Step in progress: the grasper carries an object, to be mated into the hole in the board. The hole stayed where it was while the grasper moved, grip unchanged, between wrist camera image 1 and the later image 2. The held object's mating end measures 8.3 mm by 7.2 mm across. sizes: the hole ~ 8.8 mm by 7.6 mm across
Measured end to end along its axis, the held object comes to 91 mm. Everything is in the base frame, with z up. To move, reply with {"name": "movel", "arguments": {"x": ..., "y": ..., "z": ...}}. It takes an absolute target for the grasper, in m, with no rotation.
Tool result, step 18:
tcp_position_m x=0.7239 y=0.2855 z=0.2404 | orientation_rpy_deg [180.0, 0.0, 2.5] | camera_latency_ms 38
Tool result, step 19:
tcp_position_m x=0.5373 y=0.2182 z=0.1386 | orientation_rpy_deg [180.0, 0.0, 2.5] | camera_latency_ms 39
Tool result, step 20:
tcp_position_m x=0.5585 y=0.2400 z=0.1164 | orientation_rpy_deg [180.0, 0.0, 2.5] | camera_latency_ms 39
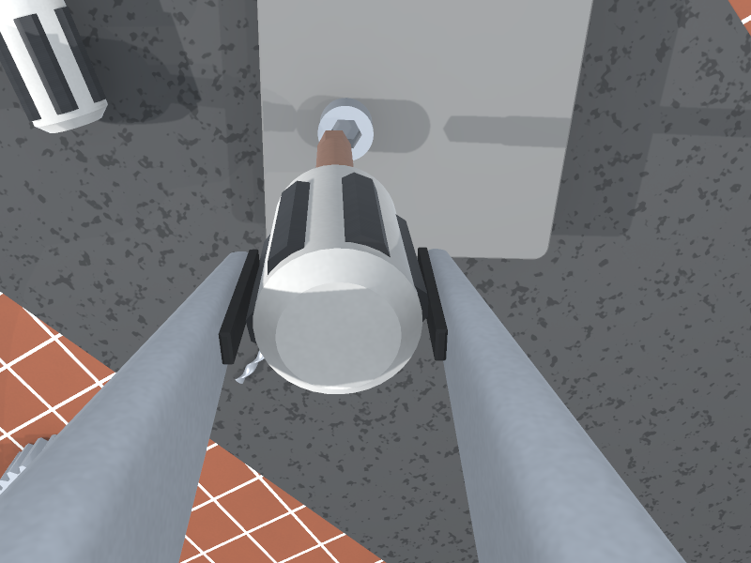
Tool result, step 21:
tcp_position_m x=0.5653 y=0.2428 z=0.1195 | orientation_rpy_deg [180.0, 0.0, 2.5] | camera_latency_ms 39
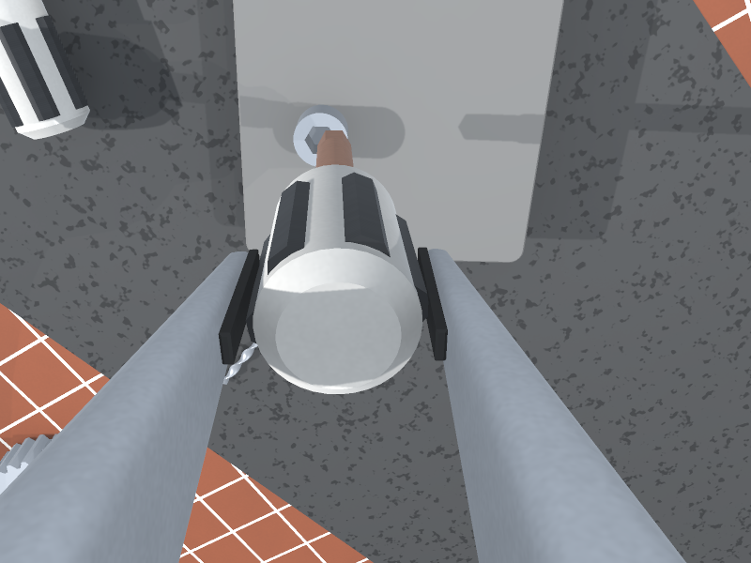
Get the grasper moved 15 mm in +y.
{"name": "movel", "arguments": {"x": 0.5653, "y": 0.2578, "z": 0.1195}}

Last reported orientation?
[180.0, 0.0, 2.5]

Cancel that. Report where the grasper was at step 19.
x=0.5373 y=0.2182 z=0.1386

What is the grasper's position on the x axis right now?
0.5653
